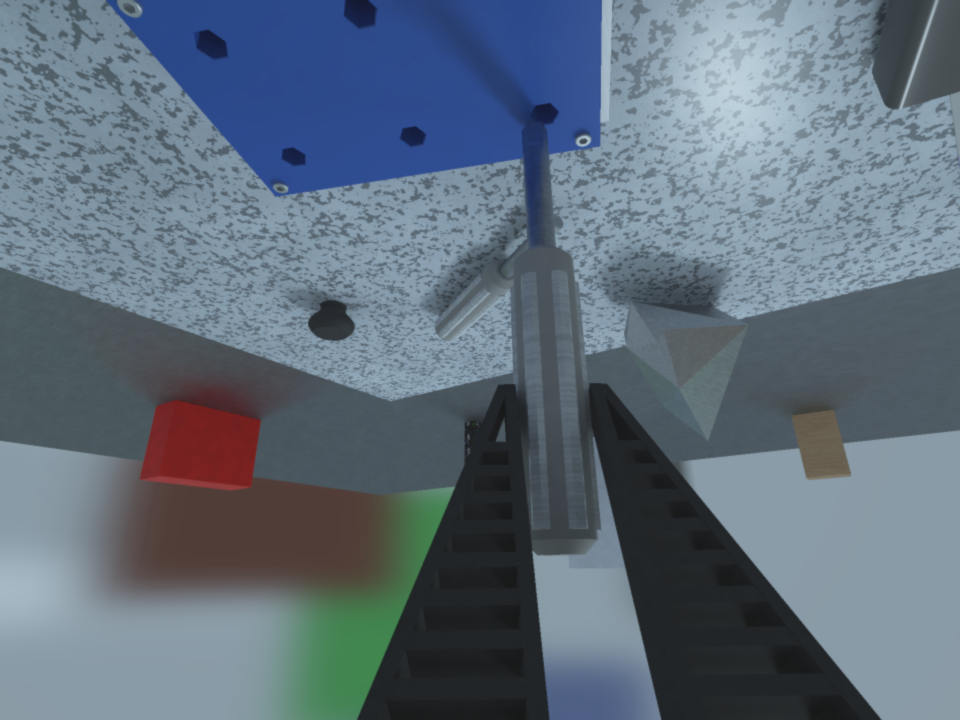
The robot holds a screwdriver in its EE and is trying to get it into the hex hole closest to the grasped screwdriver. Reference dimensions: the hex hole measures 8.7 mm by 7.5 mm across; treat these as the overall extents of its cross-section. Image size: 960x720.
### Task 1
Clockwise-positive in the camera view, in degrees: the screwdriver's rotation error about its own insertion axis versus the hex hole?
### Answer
12°
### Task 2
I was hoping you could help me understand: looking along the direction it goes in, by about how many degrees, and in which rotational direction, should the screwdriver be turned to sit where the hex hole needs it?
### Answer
12° counterclockwise
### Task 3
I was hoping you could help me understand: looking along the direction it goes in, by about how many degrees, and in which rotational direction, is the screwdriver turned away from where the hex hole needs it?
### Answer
12° clockwise
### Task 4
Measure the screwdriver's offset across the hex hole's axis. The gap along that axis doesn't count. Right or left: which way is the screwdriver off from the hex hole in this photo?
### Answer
It's off to the left.
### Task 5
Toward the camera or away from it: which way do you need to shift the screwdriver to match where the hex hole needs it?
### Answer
Toward
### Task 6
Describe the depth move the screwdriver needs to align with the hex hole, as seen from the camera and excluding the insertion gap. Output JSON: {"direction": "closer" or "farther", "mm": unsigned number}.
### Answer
{"direction": "closer", "mm": 3}
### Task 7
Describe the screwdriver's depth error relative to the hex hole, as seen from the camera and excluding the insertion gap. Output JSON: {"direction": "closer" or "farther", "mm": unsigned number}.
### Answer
{"direction": "farther", "mm": 3}
